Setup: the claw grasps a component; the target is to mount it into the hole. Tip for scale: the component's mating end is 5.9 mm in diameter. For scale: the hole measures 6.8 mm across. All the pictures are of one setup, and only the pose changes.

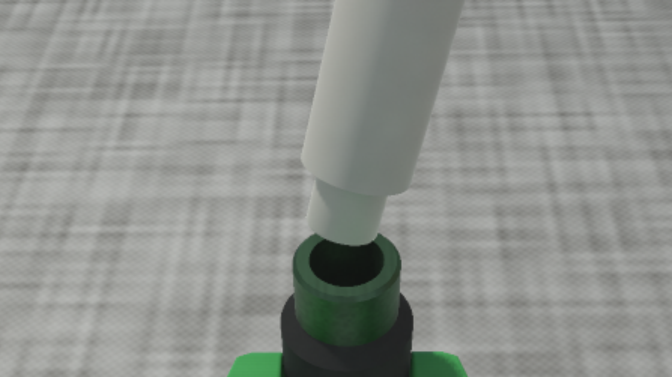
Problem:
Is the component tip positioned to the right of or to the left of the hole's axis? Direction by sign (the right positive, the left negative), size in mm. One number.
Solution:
0
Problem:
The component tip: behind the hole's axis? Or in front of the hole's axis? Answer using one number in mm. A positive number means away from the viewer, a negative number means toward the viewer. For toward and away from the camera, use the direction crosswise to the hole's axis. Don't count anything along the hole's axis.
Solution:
-4
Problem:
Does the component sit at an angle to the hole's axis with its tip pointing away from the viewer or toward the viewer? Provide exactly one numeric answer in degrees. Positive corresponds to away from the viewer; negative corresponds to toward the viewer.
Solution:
-16
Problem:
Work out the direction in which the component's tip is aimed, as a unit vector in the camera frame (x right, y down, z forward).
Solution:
[-0.22, 0.76, 0.61]

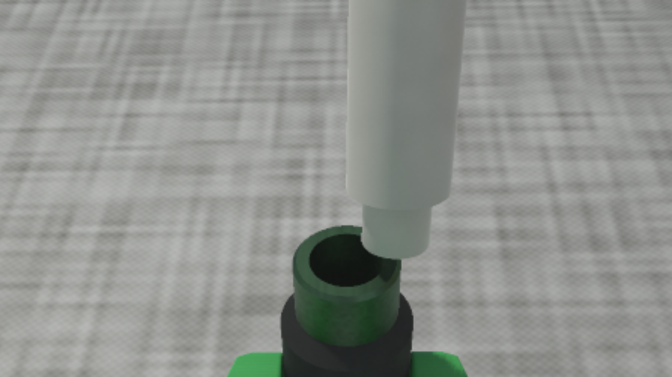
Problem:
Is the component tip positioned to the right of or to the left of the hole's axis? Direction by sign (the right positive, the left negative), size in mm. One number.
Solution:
4
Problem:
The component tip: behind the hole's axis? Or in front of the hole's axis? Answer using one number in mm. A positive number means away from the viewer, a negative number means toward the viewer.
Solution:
0
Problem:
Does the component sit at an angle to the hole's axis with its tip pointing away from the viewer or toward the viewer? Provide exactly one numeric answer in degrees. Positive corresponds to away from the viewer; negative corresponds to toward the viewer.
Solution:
-17
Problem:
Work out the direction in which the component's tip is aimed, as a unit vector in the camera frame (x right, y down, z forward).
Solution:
[0.00, 0.80, 0.61]

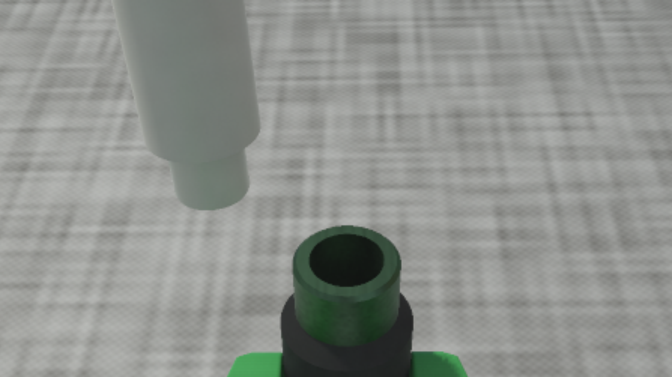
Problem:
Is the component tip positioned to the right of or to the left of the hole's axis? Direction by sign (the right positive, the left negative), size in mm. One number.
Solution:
-11
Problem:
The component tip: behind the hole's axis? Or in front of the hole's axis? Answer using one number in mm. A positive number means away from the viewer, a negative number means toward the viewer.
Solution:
-2
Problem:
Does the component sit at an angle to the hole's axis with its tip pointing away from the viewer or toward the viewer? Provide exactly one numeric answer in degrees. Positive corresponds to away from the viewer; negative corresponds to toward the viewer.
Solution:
-7
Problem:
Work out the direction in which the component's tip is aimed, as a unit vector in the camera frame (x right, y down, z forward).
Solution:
[0.07, 0.67, 0.73]

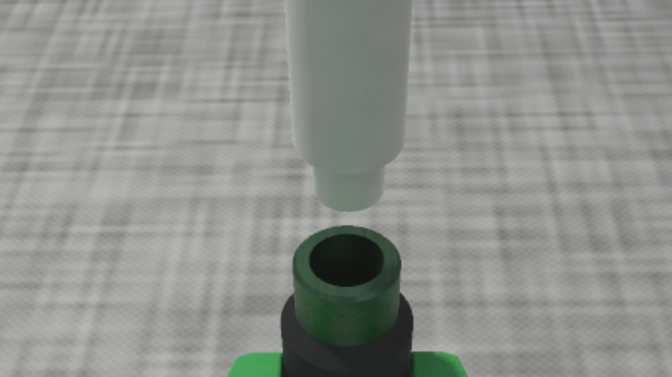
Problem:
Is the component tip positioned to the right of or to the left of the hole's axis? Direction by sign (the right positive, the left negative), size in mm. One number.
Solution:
0
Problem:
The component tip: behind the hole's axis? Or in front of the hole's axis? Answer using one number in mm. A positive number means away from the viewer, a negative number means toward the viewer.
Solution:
0
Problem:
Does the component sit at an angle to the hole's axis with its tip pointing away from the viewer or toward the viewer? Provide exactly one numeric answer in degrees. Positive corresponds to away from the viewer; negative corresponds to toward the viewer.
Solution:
0
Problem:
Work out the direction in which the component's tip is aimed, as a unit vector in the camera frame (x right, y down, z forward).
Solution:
[0.02, 0.59, 0.81]

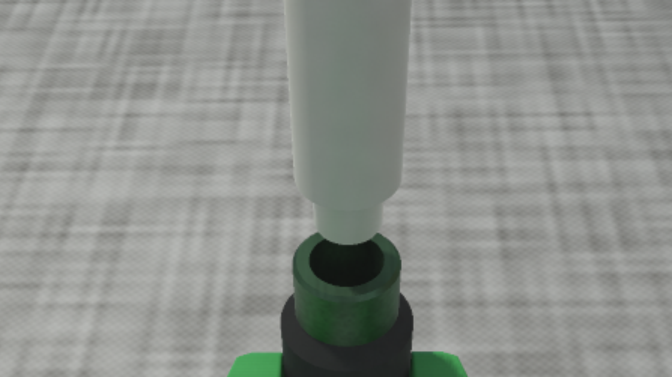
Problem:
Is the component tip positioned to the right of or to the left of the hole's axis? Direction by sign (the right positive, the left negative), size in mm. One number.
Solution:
0
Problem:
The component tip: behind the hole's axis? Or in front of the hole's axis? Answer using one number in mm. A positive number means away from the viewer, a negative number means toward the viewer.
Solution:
0
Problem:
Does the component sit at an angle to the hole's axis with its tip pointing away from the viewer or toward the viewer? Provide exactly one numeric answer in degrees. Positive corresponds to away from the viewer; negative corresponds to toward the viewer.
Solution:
0
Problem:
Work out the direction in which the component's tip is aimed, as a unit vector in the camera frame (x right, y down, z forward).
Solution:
[0.02, 0.58, 0.81]

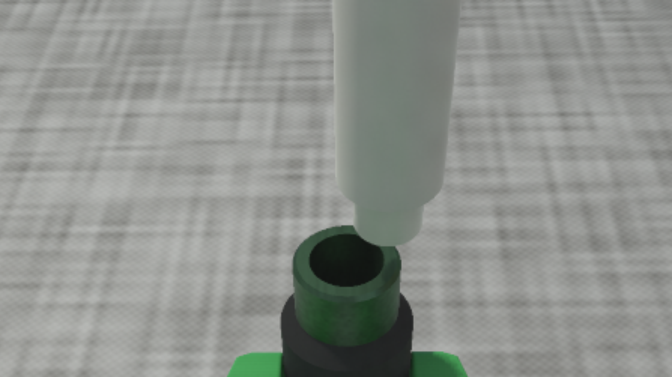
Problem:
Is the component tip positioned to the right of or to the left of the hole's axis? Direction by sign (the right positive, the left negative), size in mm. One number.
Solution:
4
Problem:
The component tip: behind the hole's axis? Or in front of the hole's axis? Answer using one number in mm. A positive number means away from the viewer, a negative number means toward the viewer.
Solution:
0
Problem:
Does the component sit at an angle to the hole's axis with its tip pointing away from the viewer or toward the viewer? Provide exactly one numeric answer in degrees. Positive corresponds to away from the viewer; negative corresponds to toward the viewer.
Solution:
0
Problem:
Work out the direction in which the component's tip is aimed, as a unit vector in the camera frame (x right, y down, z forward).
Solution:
[0.02, 0.59, 0.81]

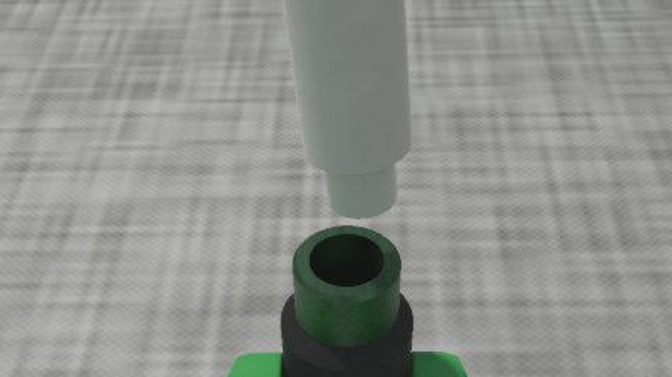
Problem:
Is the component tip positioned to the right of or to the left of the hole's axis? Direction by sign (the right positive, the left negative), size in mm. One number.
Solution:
1
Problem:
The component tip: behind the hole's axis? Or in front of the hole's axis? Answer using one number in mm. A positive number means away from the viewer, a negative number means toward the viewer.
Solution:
1
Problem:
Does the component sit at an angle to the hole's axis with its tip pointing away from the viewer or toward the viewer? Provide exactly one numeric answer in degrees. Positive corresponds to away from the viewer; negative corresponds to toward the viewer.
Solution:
-8
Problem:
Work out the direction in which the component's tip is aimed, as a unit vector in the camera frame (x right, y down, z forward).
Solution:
[0.11, 0.69, 0.71]

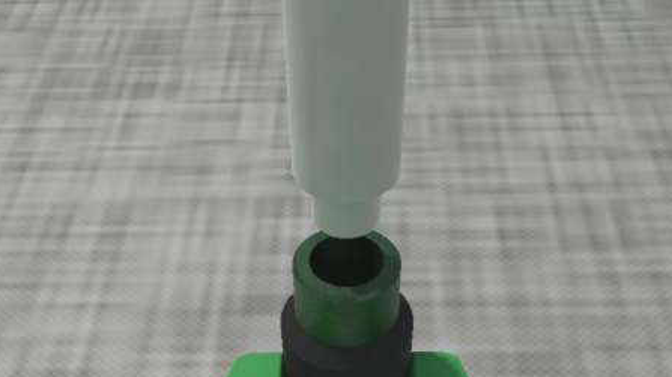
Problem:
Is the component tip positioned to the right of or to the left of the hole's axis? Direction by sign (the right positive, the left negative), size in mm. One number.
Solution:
0
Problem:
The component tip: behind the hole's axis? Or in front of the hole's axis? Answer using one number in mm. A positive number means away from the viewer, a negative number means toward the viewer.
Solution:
0
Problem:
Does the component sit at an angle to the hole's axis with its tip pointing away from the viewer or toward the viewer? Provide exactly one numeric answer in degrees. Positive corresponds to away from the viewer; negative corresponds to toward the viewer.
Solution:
0
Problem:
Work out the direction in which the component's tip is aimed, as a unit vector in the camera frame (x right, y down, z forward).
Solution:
[0.02, 0.59, 0.81]
